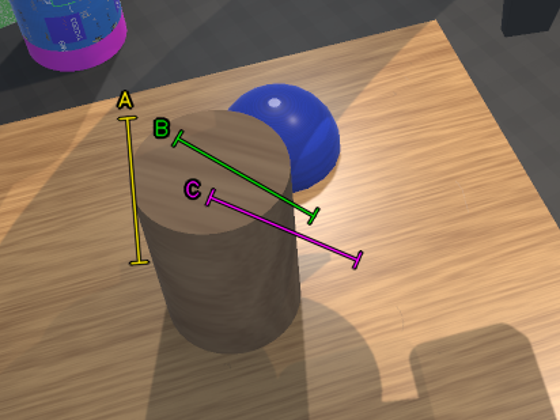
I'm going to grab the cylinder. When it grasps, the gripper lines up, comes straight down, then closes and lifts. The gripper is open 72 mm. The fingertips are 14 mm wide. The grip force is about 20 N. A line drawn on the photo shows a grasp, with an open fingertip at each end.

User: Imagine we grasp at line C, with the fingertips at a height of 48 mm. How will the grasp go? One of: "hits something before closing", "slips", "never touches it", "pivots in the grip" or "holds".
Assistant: hits something before closing
